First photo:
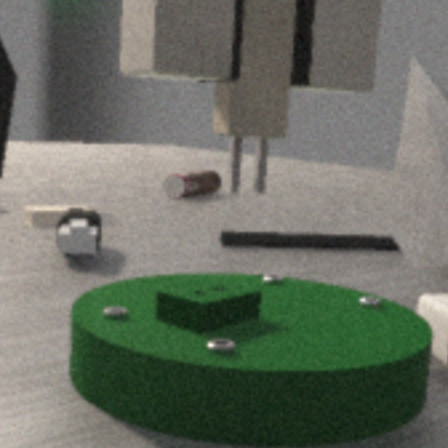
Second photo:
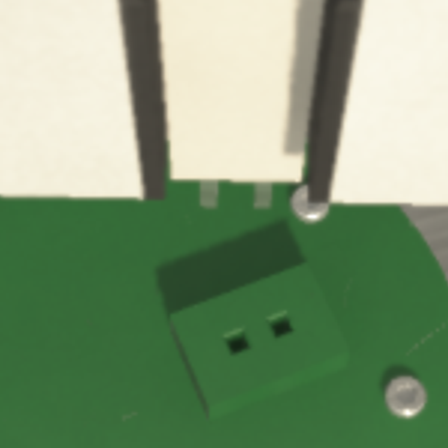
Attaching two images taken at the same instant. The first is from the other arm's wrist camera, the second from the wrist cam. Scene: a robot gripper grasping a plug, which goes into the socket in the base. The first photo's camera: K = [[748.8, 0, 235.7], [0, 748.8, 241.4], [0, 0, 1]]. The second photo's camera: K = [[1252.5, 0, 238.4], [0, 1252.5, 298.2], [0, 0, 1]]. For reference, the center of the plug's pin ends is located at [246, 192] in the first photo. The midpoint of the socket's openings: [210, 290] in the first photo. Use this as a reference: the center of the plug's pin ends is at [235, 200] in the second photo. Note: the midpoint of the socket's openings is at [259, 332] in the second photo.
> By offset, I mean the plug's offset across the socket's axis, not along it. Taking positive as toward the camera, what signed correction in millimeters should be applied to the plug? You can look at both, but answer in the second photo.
+6.2 mm

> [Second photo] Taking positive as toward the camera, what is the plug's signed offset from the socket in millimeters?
-6.2 mm

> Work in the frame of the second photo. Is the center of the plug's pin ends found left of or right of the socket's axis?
Left

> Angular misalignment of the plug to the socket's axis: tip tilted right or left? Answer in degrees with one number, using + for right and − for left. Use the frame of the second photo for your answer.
0

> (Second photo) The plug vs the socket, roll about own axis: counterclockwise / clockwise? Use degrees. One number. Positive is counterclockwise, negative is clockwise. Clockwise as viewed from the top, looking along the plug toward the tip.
-24

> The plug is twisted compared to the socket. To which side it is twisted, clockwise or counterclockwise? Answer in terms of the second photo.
Clockwise
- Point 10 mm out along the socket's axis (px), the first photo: [213, 236]
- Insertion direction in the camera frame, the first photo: [-0.06, 0.98, 0.17]
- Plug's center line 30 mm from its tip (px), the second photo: [240, 15]
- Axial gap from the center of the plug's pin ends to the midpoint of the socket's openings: 18.8 mm
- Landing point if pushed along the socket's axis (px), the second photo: [234, 278]
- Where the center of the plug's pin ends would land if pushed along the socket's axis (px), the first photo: [239, 298]
